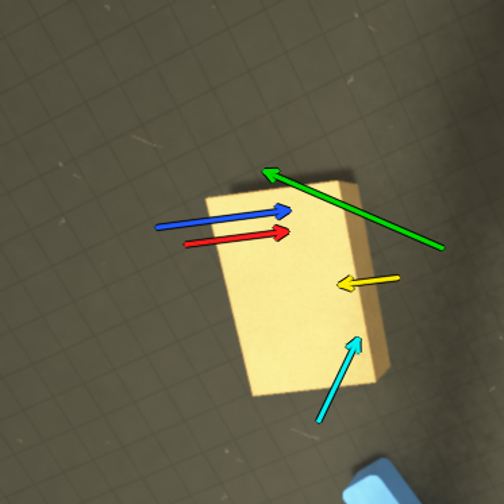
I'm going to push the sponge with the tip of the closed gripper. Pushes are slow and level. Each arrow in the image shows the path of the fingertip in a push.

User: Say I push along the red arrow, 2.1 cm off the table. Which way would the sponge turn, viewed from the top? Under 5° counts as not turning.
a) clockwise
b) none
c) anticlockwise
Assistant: a
